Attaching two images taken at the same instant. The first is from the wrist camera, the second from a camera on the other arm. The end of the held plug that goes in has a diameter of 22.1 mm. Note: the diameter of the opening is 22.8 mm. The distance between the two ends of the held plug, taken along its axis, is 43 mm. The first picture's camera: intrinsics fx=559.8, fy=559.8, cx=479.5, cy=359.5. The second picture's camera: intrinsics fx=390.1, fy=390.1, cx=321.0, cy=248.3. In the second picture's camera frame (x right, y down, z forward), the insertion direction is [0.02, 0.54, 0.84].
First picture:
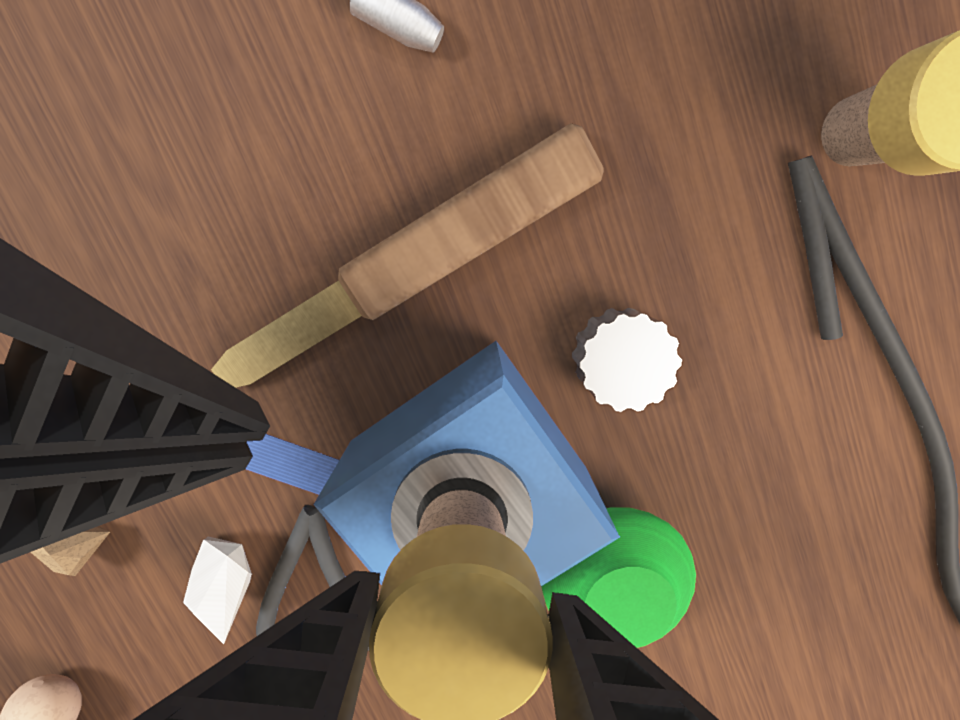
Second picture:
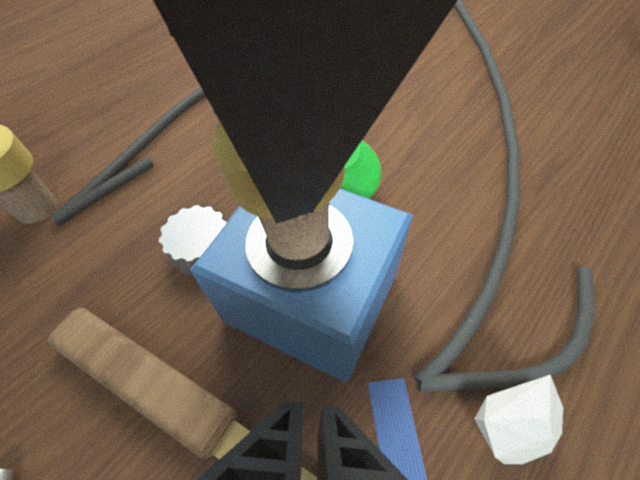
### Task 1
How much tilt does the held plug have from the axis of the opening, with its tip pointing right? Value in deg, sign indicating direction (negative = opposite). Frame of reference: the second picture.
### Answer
3
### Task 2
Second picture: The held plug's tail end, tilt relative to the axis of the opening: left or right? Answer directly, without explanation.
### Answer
Left
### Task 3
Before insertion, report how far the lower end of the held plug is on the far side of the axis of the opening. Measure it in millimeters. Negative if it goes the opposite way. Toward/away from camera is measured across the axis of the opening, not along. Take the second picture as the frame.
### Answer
-0.1
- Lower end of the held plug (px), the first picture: (461, 529)
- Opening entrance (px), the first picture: (462, 519)
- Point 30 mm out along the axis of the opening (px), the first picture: (459, 595)
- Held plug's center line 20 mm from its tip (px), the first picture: (461, 575)
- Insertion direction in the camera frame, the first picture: [-0.01, -0.22, 0.98]
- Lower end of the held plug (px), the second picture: (298, 233)
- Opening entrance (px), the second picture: (299, 240)
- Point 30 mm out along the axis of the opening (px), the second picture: (290, 178)
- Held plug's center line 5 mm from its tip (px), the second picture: (296, 224)
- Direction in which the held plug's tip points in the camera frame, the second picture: [0.07, 0.53, 0.84]
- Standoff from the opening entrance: 4.3 mm
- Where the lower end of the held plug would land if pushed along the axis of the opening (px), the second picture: (299, 240)
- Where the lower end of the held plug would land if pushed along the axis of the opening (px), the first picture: (461, 520)
